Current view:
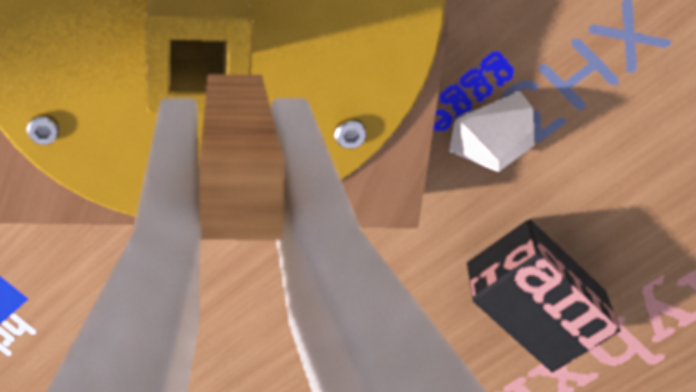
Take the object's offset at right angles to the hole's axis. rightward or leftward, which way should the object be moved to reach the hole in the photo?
leftward

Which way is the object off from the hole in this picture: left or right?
right

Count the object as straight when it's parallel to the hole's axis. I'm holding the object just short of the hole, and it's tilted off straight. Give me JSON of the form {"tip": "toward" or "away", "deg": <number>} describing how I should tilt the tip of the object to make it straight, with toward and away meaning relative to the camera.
{"tip": "toward", "deg": 16}

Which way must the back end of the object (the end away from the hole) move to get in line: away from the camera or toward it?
Away from the camera
